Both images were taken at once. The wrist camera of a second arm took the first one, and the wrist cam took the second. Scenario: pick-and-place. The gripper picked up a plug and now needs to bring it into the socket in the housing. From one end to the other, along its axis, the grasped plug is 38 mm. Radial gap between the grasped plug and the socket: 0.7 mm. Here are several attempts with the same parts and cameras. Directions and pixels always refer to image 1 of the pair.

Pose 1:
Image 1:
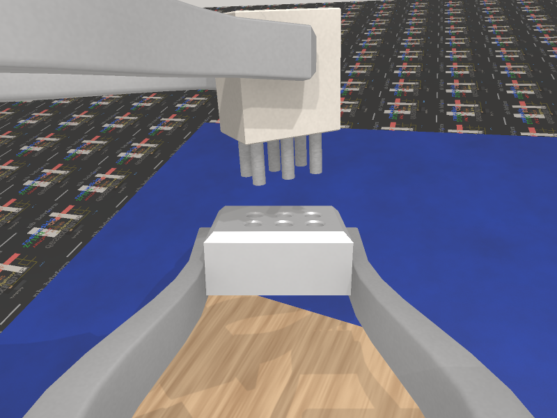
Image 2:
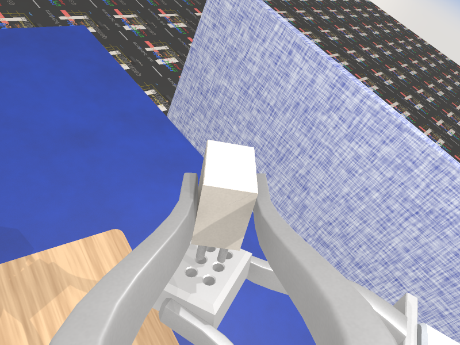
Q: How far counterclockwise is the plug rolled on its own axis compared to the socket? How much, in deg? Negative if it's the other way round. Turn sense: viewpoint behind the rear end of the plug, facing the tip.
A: 26

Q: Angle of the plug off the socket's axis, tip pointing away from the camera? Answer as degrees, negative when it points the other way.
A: 6

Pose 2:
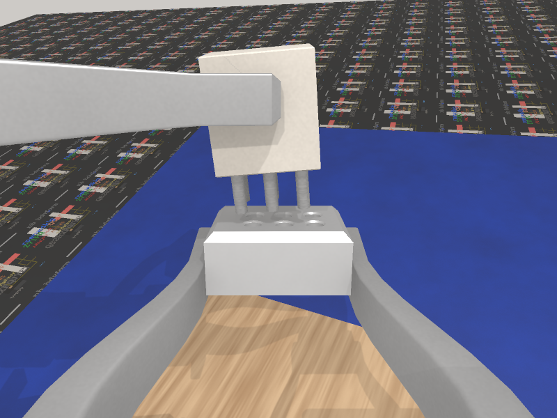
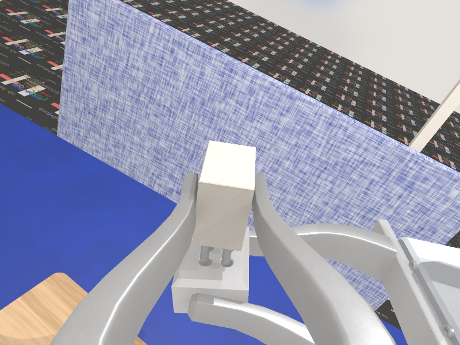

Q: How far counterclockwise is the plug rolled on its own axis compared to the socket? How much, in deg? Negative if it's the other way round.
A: -1

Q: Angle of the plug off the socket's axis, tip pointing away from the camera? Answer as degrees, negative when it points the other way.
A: 7

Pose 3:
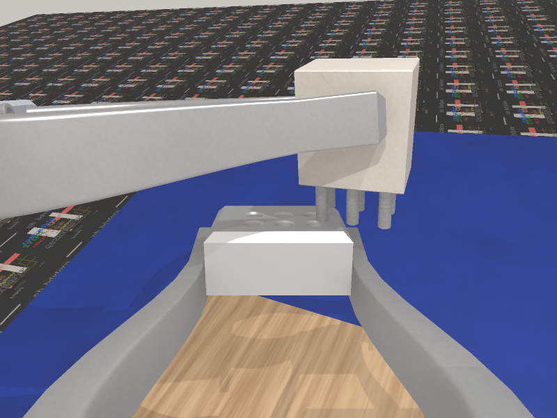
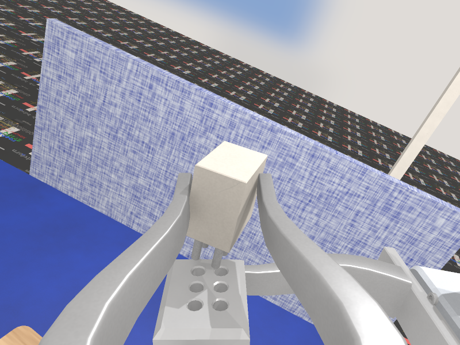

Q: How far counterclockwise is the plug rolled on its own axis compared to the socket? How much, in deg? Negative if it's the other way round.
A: -21

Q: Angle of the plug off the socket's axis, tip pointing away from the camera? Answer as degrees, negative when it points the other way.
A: 11

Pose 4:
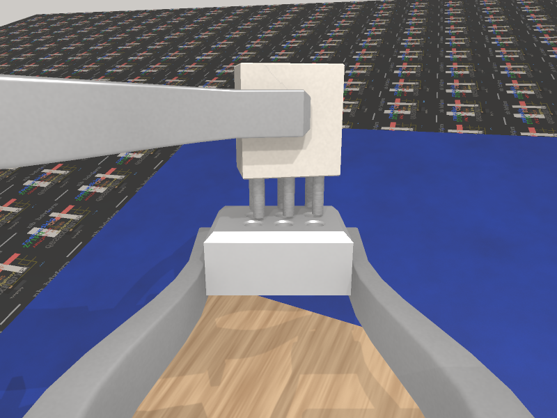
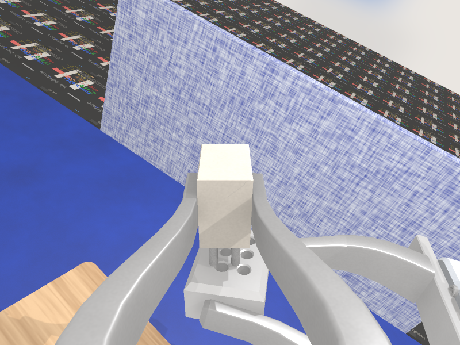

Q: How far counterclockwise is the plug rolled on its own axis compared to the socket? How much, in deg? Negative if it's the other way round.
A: 10

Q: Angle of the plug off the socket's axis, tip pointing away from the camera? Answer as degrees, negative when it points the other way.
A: 0
